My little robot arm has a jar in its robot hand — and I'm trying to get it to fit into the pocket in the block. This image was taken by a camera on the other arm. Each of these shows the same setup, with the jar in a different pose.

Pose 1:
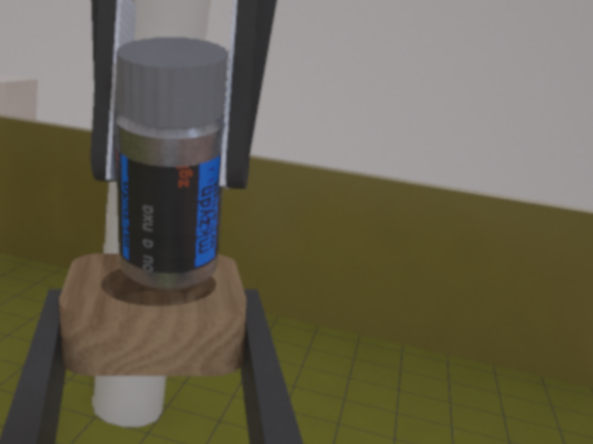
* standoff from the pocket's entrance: 5 mm

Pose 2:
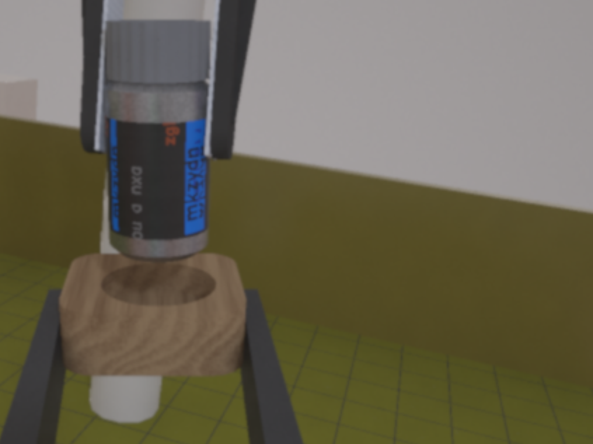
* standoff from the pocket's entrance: 9 mm

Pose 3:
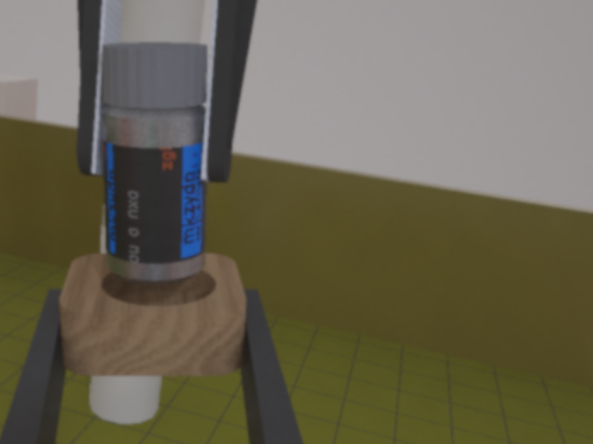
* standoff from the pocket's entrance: 4 mm

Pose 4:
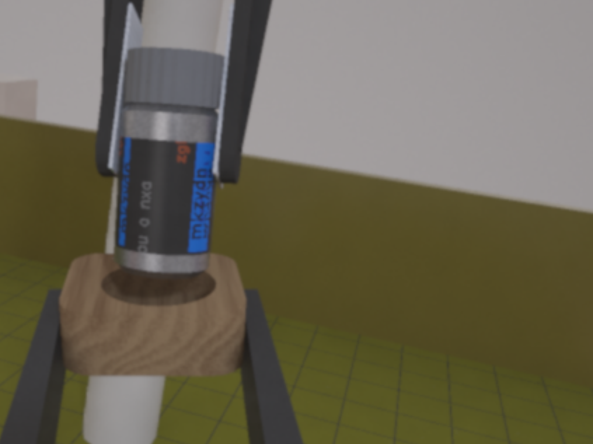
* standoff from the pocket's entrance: 2 mm

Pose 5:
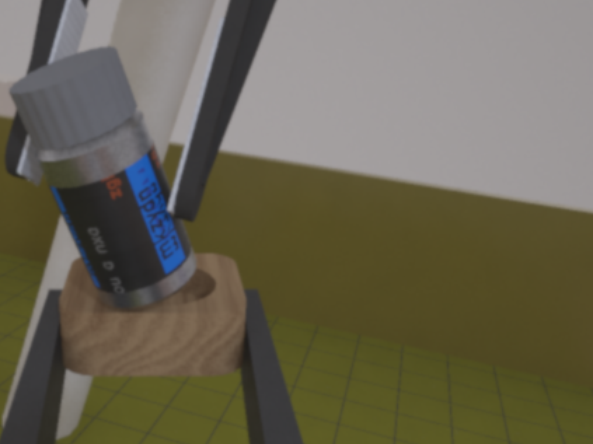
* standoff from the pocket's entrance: 4 mm

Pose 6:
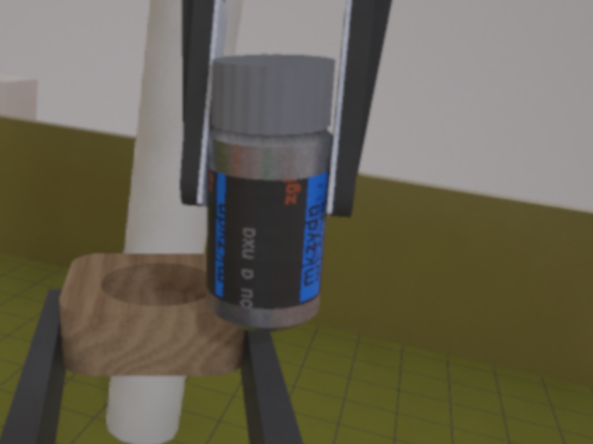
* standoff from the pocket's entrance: 3 mm

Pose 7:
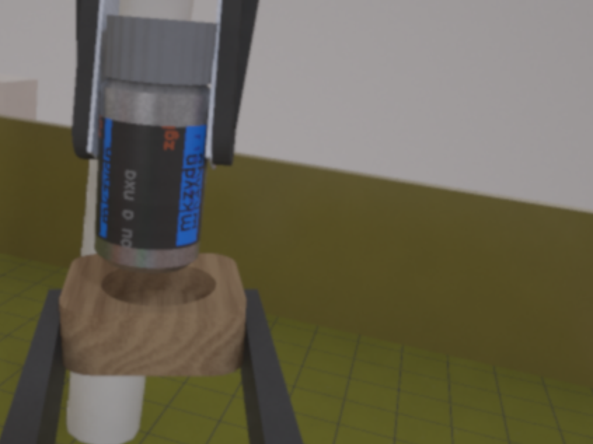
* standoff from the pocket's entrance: 10 mm

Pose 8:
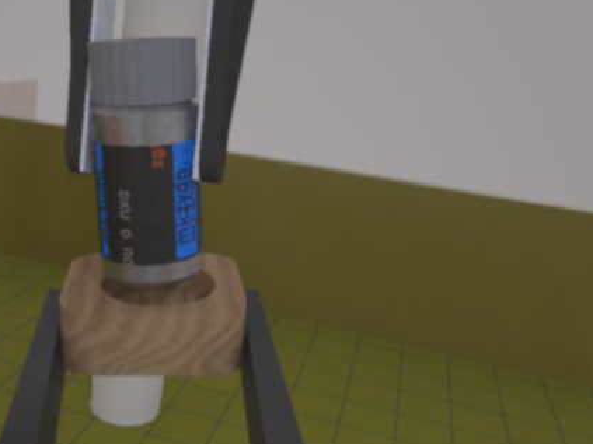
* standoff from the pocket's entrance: 5 mm
